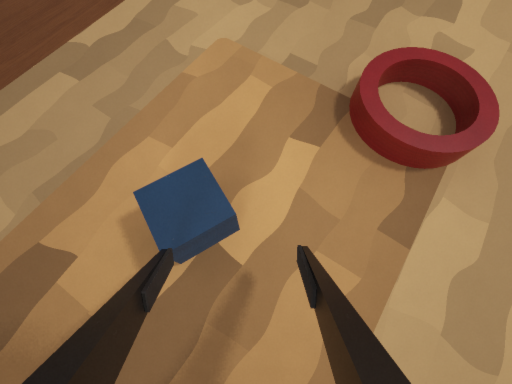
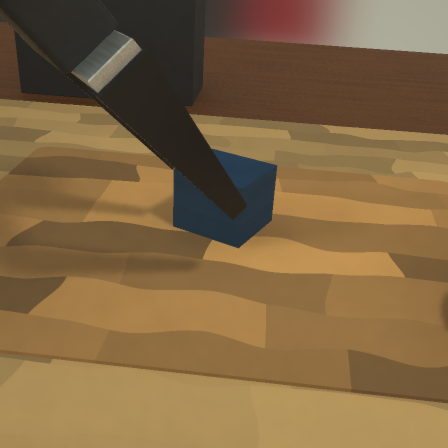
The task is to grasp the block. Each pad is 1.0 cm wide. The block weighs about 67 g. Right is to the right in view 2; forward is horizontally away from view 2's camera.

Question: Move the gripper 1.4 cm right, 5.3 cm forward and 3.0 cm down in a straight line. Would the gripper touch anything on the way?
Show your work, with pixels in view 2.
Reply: Path of the gripper's tip: (205, 184) to (227, 196)
Height above the table: 4.4 cm to 1.4 cm
After 0.9 cm, a finger hits the block at (176, 170).
Answer: Yes
